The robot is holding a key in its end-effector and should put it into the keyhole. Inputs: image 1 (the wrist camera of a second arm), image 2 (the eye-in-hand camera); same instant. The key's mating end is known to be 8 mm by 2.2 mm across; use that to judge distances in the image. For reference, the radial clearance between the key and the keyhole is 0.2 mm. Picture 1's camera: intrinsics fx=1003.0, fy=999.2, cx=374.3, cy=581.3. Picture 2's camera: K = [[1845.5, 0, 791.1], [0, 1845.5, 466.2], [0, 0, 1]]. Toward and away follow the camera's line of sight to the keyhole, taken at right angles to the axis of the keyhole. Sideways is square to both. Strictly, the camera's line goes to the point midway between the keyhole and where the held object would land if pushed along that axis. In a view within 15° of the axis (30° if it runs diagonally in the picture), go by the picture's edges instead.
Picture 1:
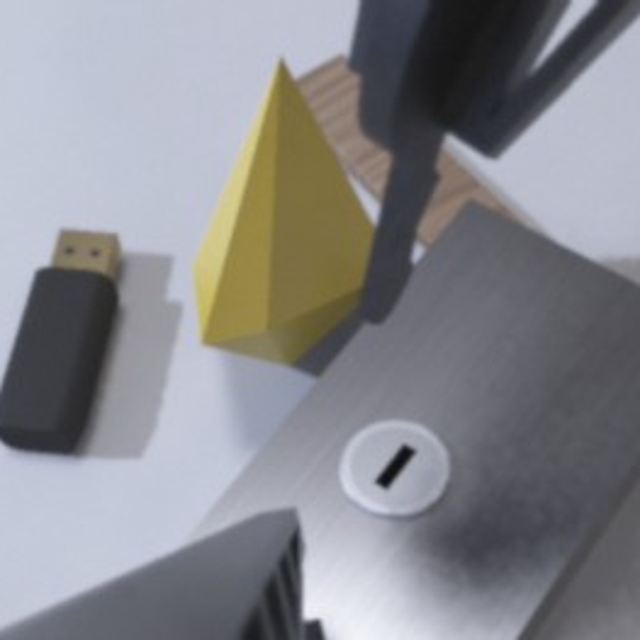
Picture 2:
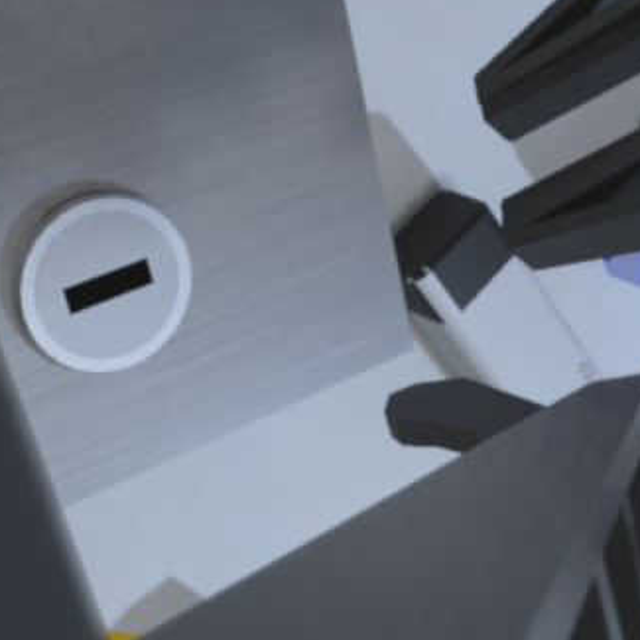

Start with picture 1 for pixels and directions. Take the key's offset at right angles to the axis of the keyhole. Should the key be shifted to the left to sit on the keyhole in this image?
No

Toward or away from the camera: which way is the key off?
Toward the camera

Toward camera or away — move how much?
2.8 mm away from the camera.

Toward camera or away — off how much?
2.8 mm toward the camera.

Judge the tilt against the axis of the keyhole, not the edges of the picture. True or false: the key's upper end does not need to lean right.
true

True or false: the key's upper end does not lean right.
false

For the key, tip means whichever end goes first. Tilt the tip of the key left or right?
Right
